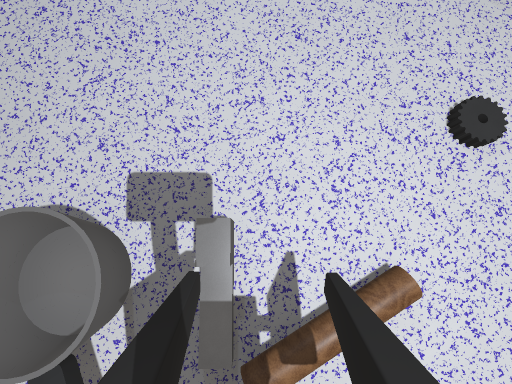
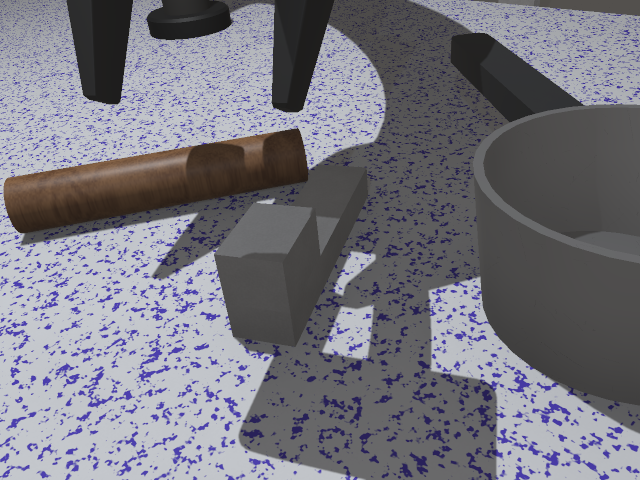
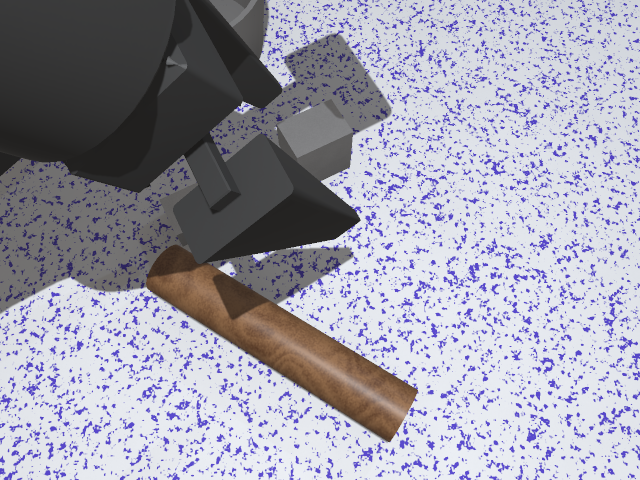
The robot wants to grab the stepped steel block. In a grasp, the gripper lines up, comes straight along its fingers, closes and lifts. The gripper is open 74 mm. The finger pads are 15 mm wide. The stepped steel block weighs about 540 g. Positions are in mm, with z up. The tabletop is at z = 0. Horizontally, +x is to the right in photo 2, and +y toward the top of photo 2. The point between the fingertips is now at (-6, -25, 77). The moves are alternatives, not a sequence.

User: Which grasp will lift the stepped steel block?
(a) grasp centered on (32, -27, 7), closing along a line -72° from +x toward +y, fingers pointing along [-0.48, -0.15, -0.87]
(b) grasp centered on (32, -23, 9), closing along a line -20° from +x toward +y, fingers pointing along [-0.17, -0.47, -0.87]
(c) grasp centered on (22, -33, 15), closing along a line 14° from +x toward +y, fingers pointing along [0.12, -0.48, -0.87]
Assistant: (b)
